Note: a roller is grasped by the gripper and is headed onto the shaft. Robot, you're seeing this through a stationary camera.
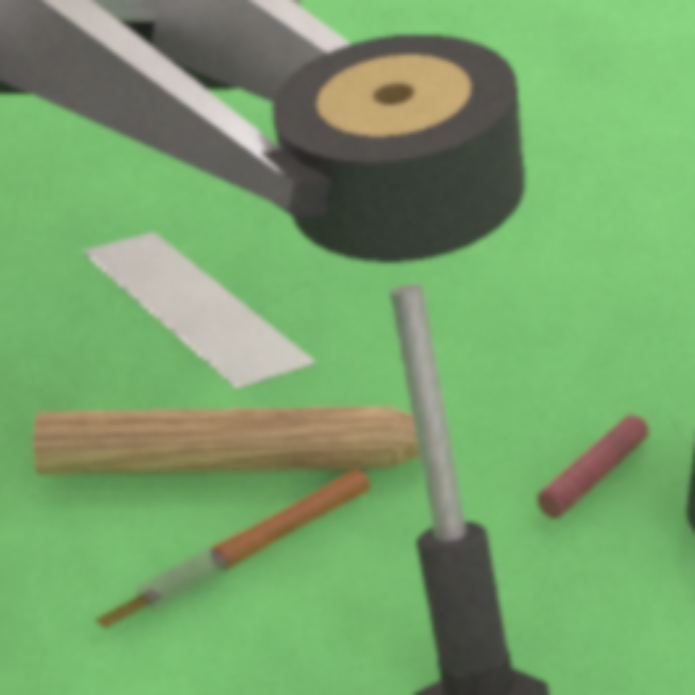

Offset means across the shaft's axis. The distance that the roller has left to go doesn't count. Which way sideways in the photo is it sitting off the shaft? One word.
right
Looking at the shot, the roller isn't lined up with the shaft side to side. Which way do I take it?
Left
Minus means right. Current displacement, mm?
-3.3 mm
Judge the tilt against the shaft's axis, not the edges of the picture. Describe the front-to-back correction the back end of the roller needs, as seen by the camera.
Leaning away from the camera
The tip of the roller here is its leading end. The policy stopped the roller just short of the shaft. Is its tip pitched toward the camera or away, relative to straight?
Its tip is pitched away from the camera.
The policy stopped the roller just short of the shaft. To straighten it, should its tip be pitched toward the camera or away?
Its tip should be pitched toward the camera.
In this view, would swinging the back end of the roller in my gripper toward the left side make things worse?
No
